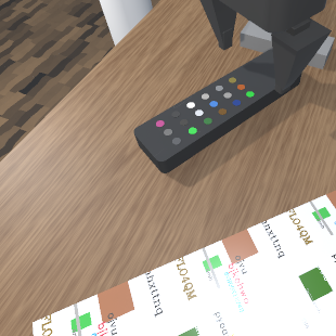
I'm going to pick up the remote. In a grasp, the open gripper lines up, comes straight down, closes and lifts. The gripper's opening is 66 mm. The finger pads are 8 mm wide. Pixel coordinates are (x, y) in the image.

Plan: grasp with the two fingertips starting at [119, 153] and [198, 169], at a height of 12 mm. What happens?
A finger catches its edge, and pushes it aside.
